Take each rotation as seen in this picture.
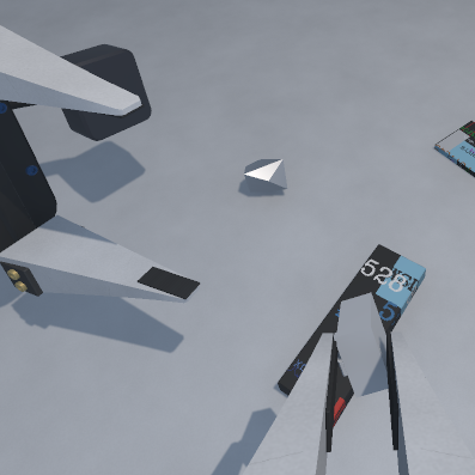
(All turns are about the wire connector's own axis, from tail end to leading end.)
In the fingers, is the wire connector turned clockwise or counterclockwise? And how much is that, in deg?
18.1 degrees counterclockwise
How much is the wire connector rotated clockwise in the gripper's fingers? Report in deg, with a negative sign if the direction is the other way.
-18.1
